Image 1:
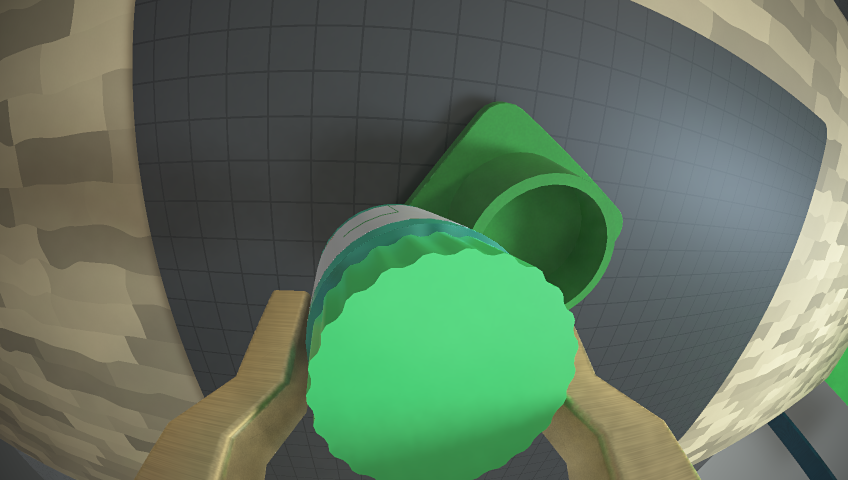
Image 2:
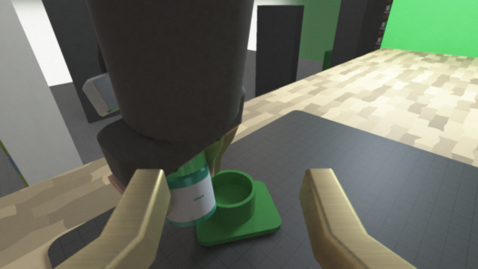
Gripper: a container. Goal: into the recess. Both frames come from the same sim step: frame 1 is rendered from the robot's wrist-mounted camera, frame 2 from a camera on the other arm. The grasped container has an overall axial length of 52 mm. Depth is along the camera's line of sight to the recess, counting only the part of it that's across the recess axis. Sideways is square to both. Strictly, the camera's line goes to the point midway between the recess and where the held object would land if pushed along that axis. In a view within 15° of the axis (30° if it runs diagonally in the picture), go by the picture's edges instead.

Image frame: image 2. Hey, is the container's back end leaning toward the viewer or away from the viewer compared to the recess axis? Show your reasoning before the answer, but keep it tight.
Leading end at (192,213)
30 mm back along its center line: (184,178)
If it were straight, that would be at (187,184)
The difference has a component of 7.3 px away from the viewer
At about 0.9 px/mm, that's 7.3 / 0.9 = 8.1 mm
Its back end leans asin(8.1 / 30) = 16° that way, so its leading end points toward the viewer
Answer: away
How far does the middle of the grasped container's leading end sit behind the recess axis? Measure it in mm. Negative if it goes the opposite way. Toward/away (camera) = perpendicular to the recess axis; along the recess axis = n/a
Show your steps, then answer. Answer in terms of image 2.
Image 2: leading end at (192,213), recess at (229,186)
Image 1: leading end at (392,278), recess at (545,255)
Let g be the gap along the axis, d the offset away from image 2's camera, and s the offset to the right in image 2
s ≈ -33.1 mm
In image 2 it looks -18.5 mm out along the axis: 0.73 g + 0.68 d + 0.07 s = -18.5
In image 1 it looks -32.3 mm across the axis (right is positive): 1.0 d + 0.09 s = -32.3
Solving: g = 5.1 mm, d = -29.3 mm
Answer: -29.3
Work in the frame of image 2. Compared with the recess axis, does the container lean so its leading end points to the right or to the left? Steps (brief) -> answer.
Leading end at (192,213)
30 mm back along its center line: (184,178)
If it were straight, that would be at (187,184)
The difference has a component of 3.6 px to the left
At about 1.39 px/mm, that's 3.6 / 1.39 = 2.6 mm
Its back end leans asin(2.6 / 30) = 5° that way, so its leading end points to the right
Answer: right
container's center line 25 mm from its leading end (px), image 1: (412,314)
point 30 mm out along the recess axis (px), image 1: (597,318)
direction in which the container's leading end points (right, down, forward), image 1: [-0.23, -0.17, 0.96]
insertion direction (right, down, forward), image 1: [-0.12, -0.43, 0.89]
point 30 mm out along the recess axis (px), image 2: (228,160)
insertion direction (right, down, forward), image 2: [0.02, 0.86, 0.50]
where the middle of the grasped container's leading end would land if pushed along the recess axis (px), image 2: (193,217)
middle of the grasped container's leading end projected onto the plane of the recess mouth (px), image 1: (391,268)
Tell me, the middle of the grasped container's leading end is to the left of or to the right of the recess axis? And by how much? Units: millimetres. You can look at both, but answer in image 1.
39.9 mm left
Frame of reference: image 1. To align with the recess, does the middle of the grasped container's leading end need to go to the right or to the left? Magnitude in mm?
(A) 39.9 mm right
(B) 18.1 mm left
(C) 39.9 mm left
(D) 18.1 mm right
A
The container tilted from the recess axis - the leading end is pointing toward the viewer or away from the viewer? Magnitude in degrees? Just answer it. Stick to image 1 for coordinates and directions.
11° away
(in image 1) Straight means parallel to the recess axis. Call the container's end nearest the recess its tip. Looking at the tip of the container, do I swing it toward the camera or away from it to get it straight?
Toward
